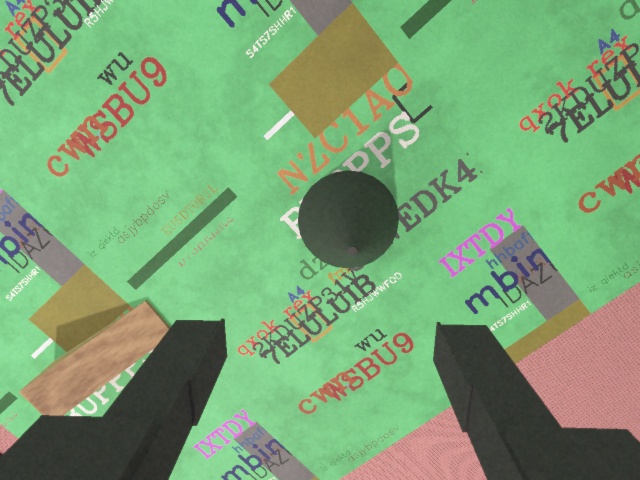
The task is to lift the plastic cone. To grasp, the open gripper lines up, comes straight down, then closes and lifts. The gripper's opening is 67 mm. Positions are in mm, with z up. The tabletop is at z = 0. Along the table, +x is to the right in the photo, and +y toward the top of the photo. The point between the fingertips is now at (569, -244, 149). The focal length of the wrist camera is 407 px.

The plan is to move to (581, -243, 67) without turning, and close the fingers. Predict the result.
The fingers miss it, and close on air.

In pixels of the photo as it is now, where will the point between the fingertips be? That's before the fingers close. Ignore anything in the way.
(353, 254)

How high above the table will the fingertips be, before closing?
67 mm
